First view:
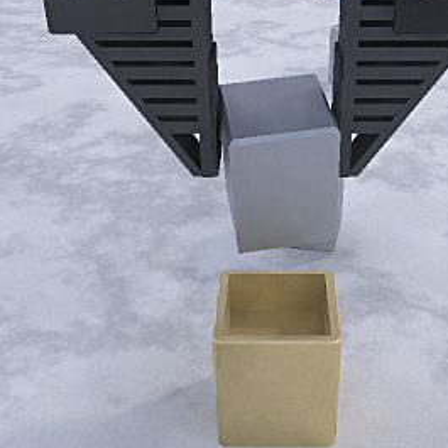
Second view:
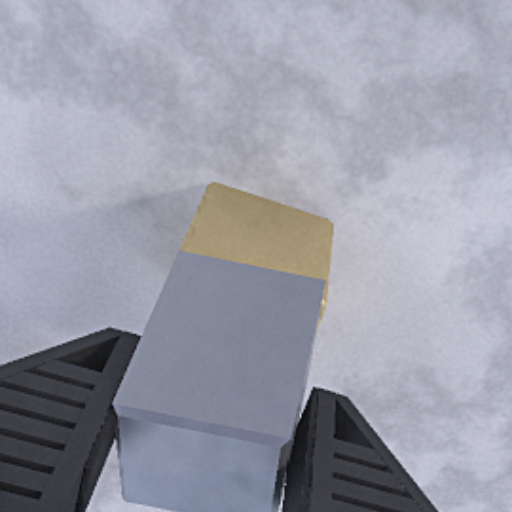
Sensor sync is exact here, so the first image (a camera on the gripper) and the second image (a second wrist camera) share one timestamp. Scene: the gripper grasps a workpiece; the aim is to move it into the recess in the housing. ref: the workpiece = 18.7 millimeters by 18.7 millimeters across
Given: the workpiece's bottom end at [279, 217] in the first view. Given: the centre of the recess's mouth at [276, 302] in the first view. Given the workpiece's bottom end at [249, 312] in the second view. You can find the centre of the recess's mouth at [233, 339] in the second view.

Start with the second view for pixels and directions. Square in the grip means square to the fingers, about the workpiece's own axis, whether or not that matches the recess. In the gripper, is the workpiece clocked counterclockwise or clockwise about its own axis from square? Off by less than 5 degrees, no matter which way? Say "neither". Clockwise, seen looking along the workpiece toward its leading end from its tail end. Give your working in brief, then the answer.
Across its leading end, its midline runs from [186, 300] to [311, 325]
Square in the fingers, that would run from [187, 292] to [309, 332]
So it's rolled about 10° counterclockwise
Answer: counterclockwise
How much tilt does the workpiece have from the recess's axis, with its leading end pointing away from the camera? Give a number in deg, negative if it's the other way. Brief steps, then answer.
Leading end at [249, 312]
20 mm back along its center line: [212, 431]
If it were straight, that would be at [225, 408]
The difference has a component of 28.1 px away from the camera
At about 6.52 px/mm, that's 28.1 / 6.52 = 4.3 mm
Its tail end leans asin(4.3 / 20) = 12° that way, so its leading end points toward the camera
Answer: -12
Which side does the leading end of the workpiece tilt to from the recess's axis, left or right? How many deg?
2 degrees right
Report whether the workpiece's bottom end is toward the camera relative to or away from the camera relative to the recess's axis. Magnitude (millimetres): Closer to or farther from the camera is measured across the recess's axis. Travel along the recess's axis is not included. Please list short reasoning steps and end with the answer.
The second view: leading end at [249, 312], recess at [233, 339]
The first view: leading end at [279, 217], recess at [276, 302]
Let g be the gap along the axis, d the offset away from the second view's camera, and s the offset to the right in the second view
s ≈ 1.2 mm
In the second view it looks -4.0 mm out along the axis: 0.59 g + 0.81 d - 0.01 s = -4.0
In the first view it looks 17.0 mm out along the axis: 0.8 g - 0.59 d + 0.04 s = 17.0
Solving: g = 11.4 mm, d = -13.2 mm
Answer: 13.2 mm toward
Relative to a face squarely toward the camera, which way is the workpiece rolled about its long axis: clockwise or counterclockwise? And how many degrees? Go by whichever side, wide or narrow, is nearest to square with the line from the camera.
8 degrees counterclockwise
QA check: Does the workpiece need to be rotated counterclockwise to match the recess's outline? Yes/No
No
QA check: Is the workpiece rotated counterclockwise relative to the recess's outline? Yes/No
Yes
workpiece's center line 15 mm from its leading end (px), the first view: [277, 156]
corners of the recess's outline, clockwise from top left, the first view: [228, 274], [324, 274], [331, 335], [222, 335]
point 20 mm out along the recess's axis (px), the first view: [277, 211]
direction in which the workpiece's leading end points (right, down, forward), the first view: [0.03, 0.71, 0.70]
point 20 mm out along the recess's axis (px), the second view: [211, 425]
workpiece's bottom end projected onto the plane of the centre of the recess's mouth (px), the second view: [259, 270]
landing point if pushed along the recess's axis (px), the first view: [278, 264]
